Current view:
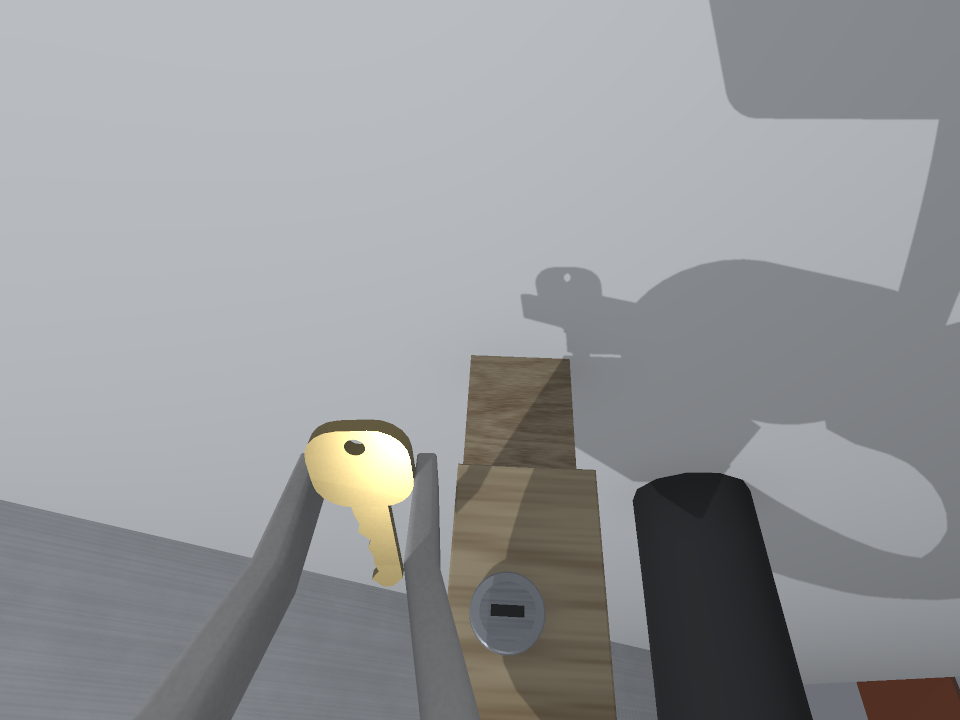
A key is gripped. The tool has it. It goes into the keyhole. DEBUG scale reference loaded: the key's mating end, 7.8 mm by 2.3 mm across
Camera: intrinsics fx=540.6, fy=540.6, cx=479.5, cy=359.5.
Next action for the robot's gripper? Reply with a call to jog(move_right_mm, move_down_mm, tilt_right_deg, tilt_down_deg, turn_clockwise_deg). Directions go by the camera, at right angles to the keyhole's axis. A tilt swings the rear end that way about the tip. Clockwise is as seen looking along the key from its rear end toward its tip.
jog(28.3, 4.5, 3, 20, 3)
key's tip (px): (388, 581)
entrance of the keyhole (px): (507, 610)
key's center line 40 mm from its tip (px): (359, 457)
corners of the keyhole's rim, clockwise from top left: (490, 603), (524, 605), (524, 617), (490, 615)
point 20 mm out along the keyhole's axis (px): (511, 589)
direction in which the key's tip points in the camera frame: [0.05, 0.84, 0.55]
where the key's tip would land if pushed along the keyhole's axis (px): (393, 591)
